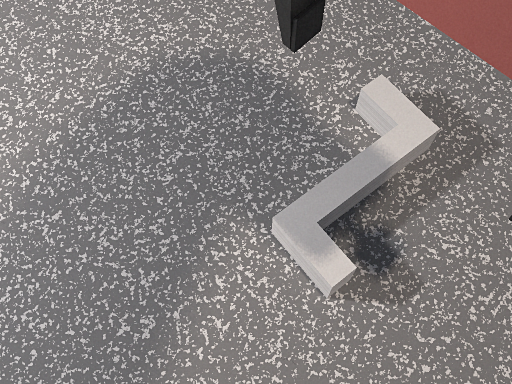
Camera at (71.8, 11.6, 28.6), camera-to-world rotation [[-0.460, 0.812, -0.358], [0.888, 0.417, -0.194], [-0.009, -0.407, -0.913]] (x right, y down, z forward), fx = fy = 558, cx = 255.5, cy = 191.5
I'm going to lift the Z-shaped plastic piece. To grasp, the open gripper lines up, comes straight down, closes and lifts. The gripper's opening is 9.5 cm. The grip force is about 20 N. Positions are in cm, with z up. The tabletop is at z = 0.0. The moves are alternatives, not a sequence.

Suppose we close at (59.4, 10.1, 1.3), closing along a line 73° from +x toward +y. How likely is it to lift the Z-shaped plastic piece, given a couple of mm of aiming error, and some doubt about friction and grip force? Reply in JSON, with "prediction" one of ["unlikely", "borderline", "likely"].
{"prediction": "likely"}

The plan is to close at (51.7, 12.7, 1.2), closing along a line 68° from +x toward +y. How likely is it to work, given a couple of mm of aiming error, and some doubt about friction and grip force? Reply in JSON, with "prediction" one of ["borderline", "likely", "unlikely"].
{"prediction": "unlikely"}

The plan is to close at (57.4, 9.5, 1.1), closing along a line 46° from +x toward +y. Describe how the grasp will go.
It's held firmly, and lifts cleanly.

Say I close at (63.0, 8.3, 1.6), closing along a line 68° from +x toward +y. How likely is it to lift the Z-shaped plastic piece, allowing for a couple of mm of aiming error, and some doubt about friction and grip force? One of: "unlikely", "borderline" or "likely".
likely
